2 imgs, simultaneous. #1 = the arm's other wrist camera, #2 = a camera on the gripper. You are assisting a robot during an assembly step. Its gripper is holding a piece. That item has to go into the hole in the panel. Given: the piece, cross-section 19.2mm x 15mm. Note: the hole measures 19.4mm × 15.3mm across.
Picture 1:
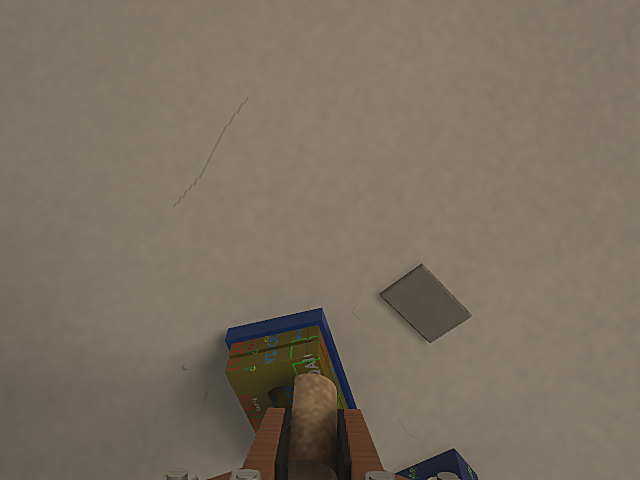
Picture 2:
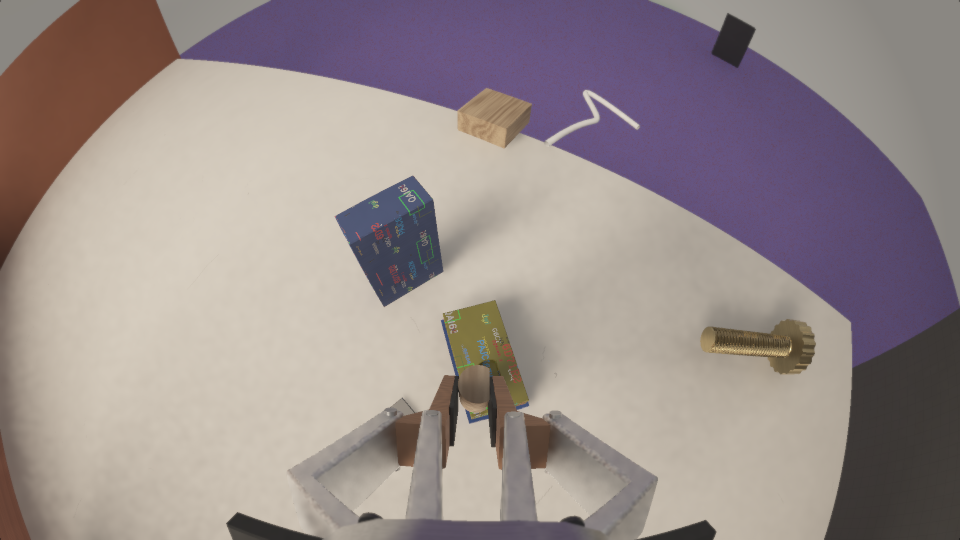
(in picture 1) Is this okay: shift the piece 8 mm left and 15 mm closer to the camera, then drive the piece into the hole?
No. That move goes the wrong way. Tilt the piece's back end 2 deg closer to the camera, pivoting on its tip. Turn it 17 deg counterclockwise, as seen from its back end. Move the piece 8 mm left and 15 mm farther from the camera. Then slide it straight in.
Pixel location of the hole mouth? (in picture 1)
[287, 404]
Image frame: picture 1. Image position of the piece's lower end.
[310, 392]
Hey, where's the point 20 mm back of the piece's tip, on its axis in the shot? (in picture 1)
[307, 439]
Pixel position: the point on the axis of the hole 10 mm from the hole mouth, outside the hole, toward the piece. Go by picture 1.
[286, 425]
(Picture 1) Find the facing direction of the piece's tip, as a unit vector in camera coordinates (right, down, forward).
[0.02, -0.53, 0.85]
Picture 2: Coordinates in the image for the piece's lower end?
[476, 396]
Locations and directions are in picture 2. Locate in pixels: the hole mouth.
[490, 375]
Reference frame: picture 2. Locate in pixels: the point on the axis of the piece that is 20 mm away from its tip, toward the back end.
[477, 389]
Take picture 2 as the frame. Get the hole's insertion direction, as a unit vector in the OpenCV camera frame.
[-0.02, 0.49, 0.87]
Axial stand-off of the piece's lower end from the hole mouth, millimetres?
8 mm
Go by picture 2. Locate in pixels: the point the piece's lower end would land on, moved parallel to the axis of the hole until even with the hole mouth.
[475, 398]
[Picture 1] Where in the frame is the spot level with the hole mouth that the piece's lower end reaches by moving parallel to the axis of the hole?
[310, 377]
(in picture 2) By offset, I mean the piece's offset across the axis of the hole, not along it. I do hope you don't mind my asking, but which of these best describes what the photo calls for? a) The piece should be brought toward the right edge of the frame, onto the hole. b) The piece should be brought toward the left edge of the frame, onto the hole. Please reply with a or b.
a
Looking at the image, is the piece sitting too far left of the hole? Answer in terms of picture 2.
Yes
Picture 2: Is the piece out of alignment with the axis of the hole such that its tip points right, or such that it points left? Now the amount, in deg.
1 deg left
